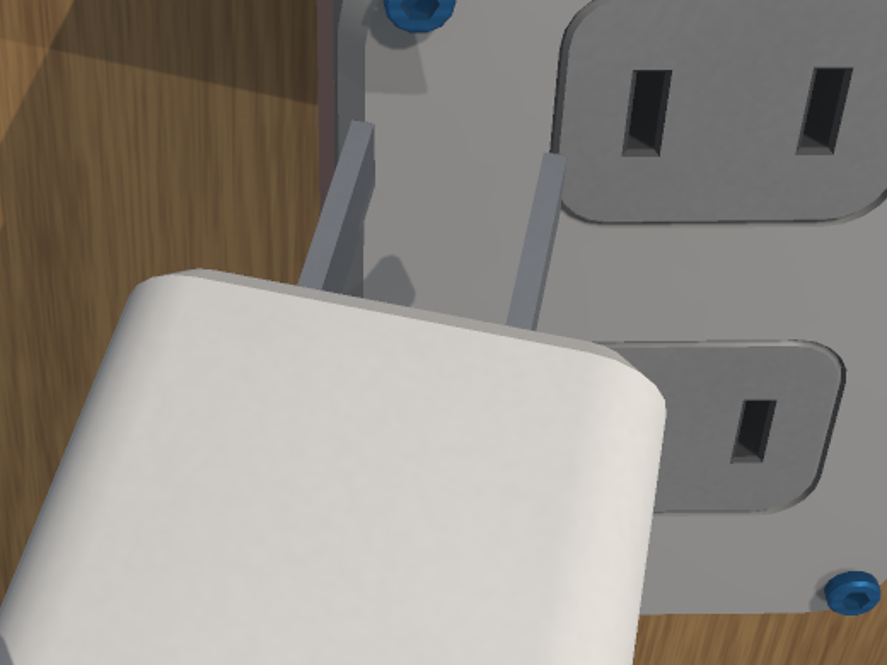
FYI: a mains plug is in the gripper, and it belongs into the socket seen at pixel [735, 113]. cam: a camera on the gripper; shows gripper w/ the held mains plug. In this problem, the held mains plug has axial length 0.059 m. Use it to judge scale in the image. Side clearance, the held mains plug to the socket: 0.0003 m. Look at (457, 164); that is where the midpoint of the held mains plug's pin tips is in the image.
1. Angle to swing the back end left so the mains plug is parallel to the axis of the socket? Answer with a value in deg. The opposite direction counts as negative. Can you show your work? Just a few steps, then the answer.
Tip at (457, 164)
30 mm back along its center line: (349, 573)
If it were straight, that would be at (503, 512)
The difference has a component of 177.9 px left
At about 18.65 px/mm, that's 177.9 / 18.65 = 9.5 mm
Its back end leans asin(9.5 / 30) = 18° that way, so its tip points right
So: -18
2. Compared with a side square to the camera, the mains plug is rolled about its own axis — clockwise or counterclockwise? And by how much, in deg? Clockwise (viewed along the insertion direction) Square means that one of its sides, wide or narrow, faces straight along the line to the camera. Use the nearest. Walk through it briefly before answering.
Across its tip, its midline runs from (354, 147) to (564, 183)
Square to the camera, that would run from (355, 137) to (561, 192)
So it's rolled about 8° counterclockwise
So: Counterclockwise, 8 degrees
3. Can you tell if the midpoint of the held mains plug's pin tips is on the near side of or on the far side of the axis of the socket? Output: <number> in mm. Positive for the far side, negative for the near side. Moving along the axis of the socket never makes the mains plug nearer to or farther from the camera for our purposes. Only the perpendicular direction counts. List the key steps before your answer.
Tip at (457, 164), socket at (735, 113)
Gap along the axis ≈ 8.6 mm
Pushed straight in, it lands at (448, 93)
Its miss has a component of 92.2 px to the near side
Scale that way ≈ 11.4 px/mm
Offset = 92.2 / 11.4 = 8.1 mm
So: -8.1
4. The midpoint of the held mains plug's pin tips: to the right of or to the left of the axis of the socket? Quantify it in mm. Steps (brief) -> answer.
Tip at (457, 164), socket at (735, 113)
Gap along the axis ≈ 8.6 mm
Pushed straight in, it lands at (448, 93)
Its miss has a component of 272.0 px left
Scale that way ≈ 14.23 px/mm
Offset = 272.0 / 14.23 = 19.1 mm
So: Left, 19.1 mm
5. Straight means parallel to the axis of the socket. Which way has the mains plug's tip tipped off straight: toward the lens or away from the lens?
Toward the lens, by 9°.
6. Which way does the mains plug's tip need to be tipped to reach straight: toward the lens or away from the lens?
Away from the lens, by 9°.
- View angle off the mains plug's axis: 50 degrees
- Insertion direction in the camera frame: [0.00, -0.59, 0.81]
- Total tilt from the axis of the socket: 20 degrees
